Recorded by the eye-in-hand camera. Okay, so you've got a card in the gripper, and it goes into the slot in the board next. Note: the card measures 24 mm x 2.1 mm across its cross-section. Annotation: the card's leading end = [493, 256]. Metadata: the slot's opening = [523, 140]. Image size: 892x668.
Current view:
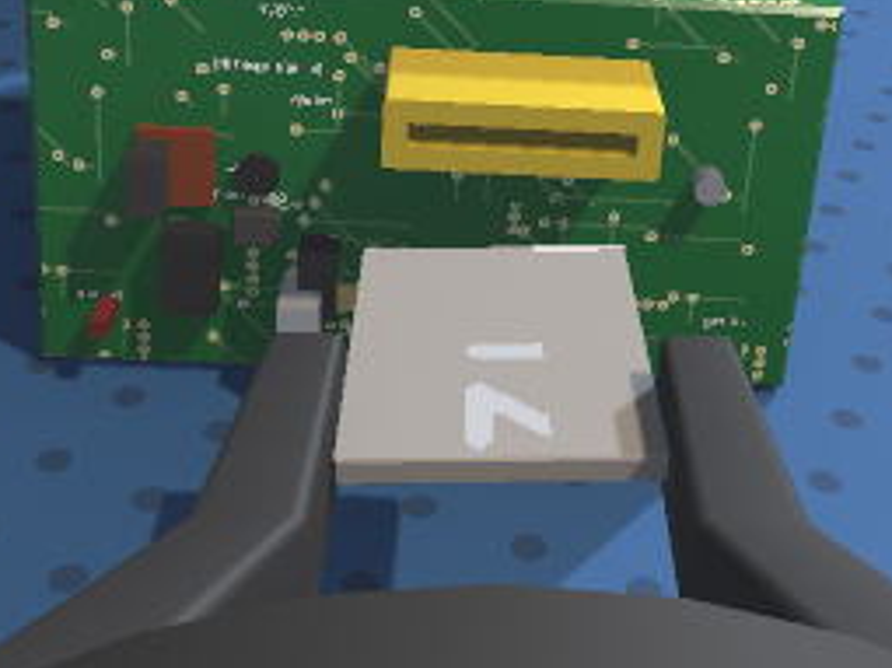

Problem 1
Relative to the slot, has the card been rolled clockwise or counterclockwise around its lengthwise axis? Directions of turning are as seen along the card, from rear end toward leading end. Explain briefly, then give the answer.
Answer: Across its leading end, its midline runs from [364, 257] to [622, 255]
Matched to the slot, that would run from [364, 250] to [622, 262]
So it's rolled about 3° counterclockwise
Answer: Counterclockwise
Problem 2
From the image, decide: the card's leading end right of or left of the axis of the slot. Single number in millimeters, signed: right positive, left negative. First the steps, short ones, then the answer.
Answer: Leading end at [493, 256], slot at [523, 140]
Gap along the axis ≈ 21.8 mm
Pushed straight in, it lands at [489, 148]
Its miss has a component of 33.7 px left
Scale that way ≈ 9.34 px/mm
Offset = 33.7 / 9.34 = 3.6 mm
Answer: -3.6
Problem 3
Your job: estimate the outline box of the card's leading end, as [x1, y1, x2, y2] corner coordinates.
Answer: [364, 245, 623, 267]
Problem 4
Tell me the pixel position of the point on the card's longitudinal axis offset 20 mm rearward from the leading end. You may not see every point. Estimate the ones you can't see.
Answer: [498, 377]
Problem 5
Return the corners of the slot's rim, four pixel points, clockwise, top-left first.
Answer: [408, 123], [638, 134], [636, 158], [407, 146]
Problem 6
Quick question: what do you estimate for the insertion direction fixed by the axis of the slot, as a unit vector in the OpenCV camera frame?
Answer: [-0.03, -0.34, 0.94]
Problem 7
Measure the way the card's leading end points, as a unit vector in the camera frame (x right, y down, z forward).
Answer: [-0.03, -0.29, 0.96]
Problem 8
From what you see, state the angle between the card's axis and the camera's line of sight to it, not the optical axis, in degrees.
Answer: 28
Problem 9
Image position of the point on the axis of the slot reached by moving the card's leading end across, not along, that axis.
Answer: [532, 247]
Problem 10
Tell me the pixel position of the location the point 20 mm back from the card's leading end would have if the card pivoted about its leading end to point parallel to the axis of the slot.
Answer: [498, 390]
